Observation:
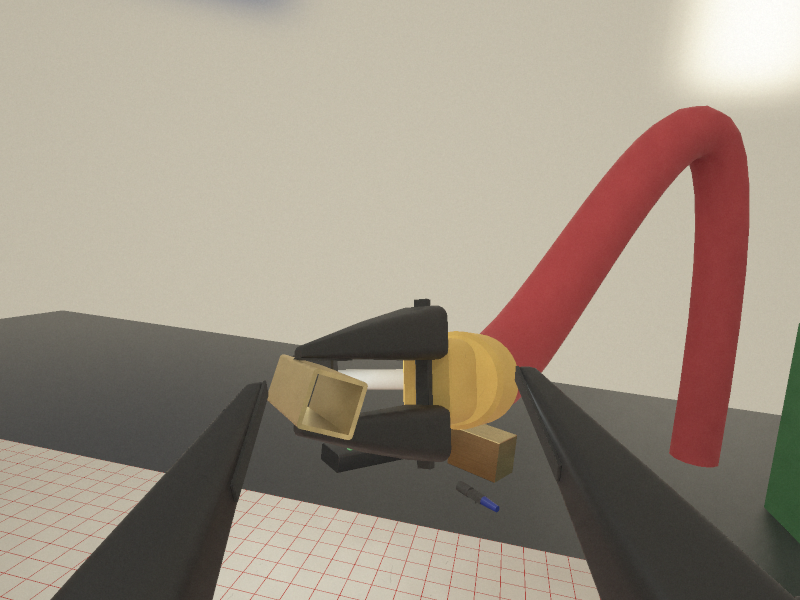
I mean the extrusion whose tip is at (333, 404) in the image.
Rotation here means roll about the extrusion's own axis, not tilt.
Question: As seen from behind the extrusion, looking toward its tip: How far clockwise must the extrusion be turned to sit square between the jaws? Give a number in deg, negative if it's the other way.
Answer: 16
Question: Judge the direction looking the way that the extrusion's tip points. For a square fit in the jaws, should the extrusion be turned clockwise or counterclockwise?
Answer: clockwise
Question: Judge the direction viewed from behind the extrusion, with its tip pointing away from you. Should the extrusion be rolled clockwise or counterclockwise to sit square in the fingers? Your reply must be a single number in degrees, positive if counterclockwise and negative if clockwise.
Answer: -16
